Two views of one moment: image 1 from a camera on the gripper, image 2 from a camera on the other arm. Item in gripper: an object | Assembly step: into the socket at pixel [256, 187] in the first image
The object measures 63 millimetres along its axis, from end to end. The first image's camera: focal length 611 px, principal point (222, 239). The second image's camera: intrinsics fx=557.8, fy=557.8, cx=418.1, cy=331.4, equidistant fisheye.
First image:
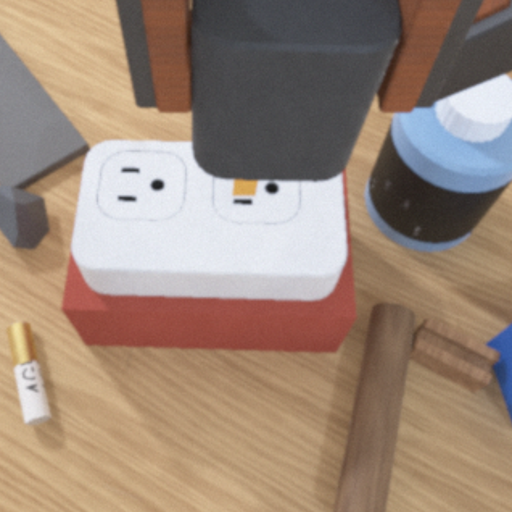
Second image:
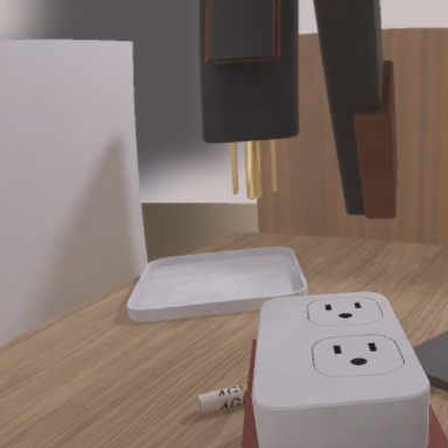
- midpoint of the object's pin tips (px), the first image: (261, 174)
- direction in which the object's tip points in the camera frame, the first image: [-0.04, 0.45, 0.89]
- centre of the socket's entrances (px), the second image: (356, 354)
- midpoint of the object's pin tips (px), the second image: (254, 194)
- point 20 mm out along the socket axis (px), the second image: (355, 300)
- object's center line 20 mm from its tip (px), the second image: (252, 131)
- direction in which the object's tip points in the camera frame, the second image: [-0.02, 0.90, 0.43]
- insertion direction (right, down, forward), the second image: [-0.02, 0.92, 0.39]
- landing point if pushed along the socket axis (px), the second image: (267, 359)
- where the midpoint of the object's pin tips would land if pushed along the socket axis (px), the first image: (252, 262)
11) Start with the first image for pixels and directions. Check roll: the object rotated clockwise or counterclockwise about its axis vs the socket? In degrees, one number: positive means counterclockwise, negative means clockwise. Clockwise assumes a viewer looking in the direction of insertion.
2
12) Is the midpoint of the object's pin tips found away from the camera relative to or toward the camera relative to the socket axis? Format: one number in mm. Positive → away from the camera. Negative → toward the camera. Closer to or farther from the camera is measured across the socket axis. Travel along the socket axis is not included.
-31
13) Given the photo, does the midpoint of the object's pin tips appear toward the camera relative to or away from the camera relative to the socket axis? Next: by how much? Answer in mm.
toward, 31 mm
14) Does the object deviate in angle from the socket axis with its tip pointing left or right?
left
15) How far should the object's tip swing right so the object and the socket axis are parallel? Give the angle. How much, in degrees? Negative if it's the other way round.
3
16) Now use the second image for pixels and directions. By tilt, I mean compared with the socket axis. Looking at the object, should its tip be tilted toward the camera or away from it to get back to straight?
toward
